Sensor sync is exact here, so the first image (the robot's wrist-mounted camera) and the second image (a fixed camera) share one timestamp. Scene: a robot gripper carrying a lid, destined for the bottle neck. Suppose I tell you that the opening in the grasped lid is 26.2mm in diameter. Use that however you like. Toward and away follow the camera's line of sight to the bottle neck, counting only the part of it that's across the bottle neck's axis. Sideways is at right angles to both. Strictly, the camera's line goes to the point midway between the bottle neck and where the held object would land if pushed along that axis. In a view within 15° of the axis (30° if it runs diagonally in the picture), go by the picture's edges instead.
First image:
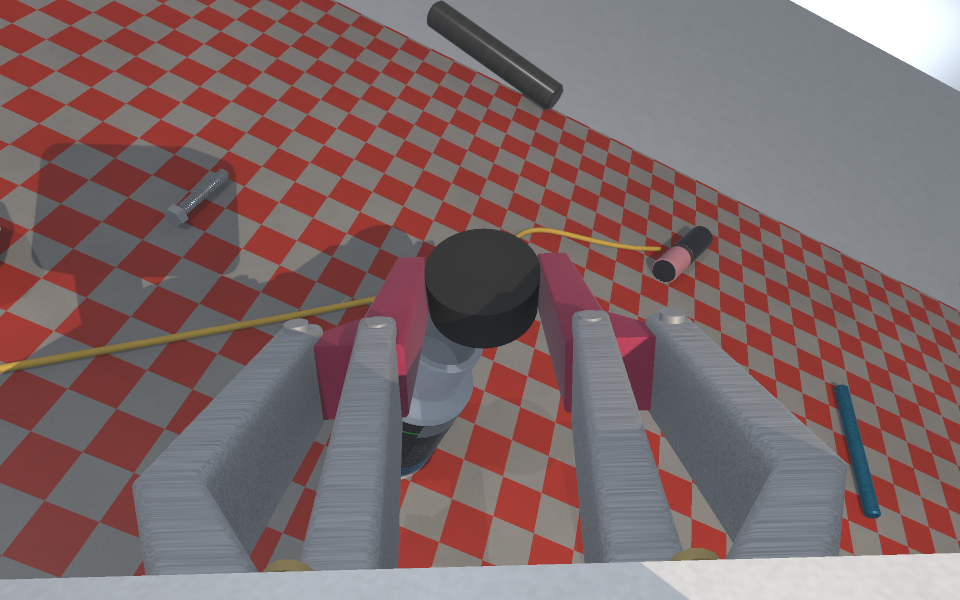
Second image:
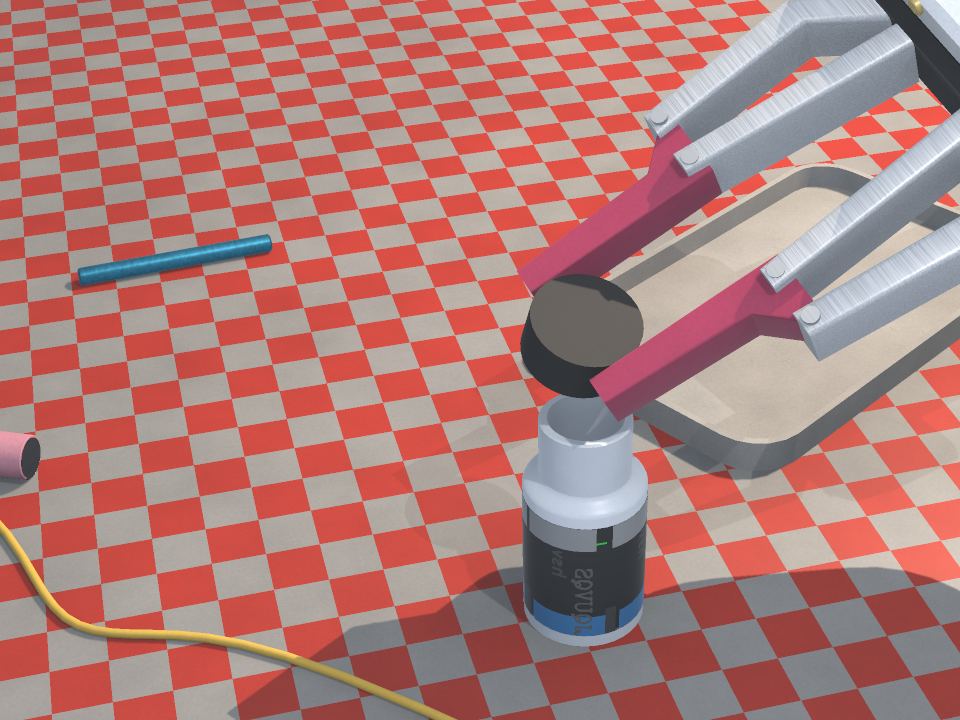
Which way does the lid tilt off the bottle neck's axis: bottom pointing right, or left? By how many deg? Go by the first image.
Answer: Right, 20°

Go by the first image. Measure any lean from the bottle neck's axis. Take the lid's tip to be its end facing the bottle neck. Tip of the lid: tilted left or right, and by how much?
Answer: Right by 20°

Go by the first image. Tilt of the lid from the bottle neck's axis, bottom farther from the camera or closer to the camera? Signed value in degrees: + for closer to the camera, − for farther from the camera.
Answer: -9

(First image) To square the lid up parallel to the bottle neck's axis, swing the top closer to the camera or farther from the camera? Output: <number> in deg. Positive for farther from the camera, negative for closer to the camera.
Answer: +9
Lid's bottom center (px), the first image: (483, 304)
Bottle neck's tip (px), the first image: (443, 334)
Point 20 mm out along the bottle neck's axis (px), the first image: (466, 292)
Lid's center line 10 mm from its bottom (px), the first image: (482, 280)
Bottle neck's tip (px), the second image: (585, 417)
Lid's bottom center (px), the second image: (575, 352)
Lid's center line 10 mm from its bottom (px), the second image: (583, 329)
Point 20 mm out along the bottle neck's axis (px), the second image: (586, 354)
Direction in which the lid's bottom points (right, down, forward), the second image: [-0.16, 0.58, 0.80]
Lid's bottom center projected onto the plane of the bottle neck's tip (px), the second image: (575, 405)
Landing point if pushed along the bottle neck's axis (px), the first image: (462, 339)

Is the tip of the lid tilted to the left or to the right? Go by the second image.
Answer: The tip is tilted to the left.

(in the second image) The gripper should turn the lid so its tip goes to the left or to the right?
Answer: So the tip goes to the right.

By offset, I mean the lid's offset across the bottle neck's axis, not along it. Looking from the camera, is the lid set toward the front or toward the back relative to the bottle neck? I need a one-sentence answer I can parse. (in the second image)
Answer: It is set toward the back.
